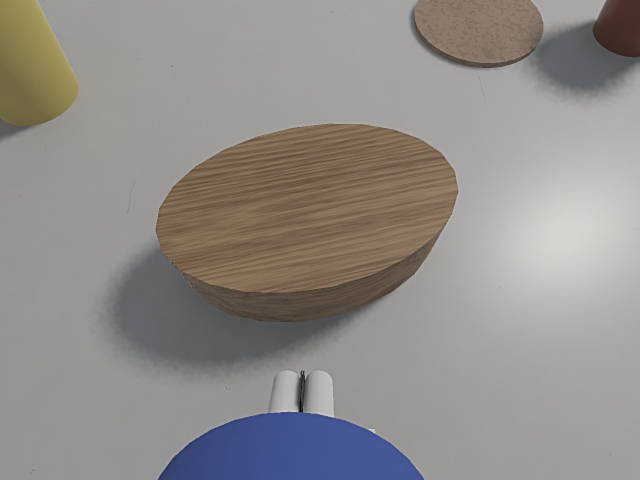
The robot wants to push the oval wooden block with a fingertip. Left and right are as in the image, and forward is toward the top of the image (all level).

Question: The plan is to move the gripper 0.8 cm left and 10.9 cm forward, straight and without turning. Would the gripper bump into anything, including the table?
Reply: Yes.
